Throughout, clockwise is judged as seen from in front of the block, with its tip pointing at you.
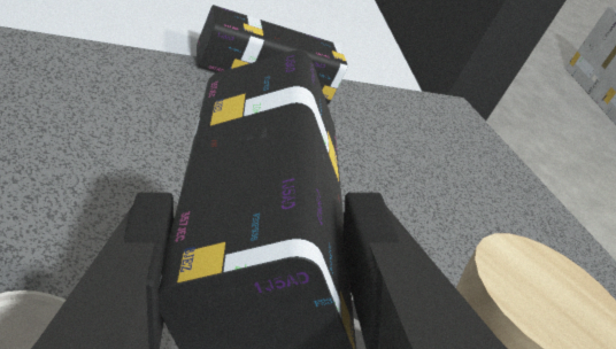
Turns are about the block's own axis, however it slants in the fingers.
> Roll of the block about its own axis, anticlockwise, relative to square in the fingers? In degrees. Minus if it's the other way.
-20
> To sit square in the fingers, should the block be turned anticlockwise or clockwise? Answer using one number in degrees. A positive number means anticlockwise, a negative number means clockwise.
20
